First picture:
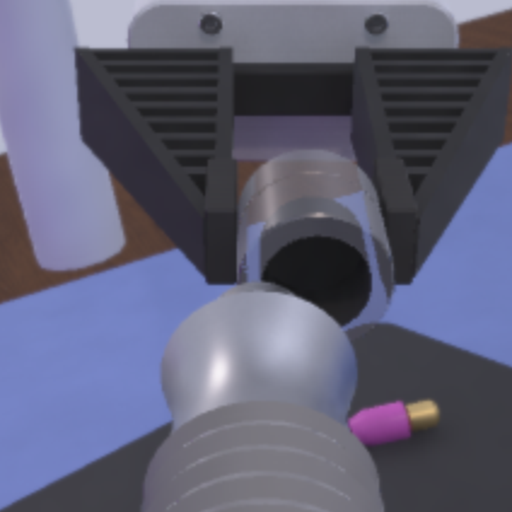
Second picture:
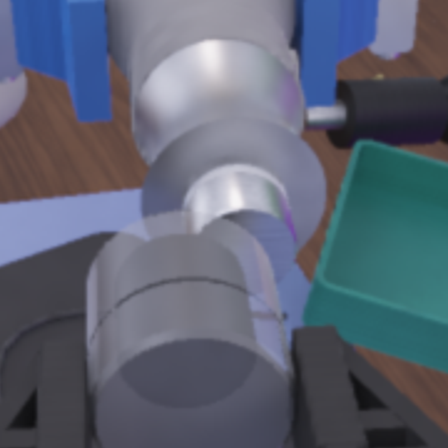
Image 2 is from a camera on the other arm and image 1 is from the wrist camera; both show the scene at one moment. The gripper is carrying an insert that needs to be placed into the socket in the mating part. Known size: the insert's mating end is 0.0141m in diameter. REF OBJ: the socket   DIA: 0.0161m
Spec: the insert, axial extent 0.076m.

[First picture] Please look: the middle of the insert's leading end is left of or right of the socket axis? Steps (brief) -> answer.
Leading end at (257, 324), socket at (316, 285)
Gap along the axis ≈ 8.6 mm
Pushed straight in, it lands at (256, 293)
Its miss has a component of 60.1 px left
Scale that way ≈ 6.97 px/mm
Offset = 60.1 / 6.97 = 8.6 mm
So: left

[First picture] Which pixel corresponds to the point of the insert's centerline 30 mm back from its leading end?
(260, 458)

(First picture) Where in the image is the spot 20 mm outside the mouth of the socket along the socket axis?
(325, 362)

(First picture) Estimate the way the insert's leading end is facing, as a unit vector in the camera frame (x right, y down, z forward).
[0.00, -0.49, 0.87]

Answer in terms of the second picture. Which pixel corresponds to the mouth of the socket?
(179, 289)

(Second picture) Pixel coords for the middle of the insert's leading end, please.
(242, 254)

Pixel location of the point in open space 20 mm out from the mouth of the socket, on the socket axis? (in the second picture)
(170, 203)

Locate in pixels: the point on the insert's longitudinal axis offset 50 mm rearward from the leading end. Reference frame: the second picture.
(211, 79)

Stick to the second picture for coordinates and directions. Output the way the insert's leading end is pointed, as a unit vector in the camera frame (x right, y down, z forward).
[0.01, 0.62, -0.79]

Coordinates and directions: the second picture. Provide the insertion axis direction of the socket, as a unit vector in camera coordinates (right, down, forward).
[0.01, 0.62, -0.79]

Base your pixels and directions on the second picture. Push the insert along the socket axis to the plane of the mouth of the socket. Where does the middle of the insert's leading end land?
(250, 292)
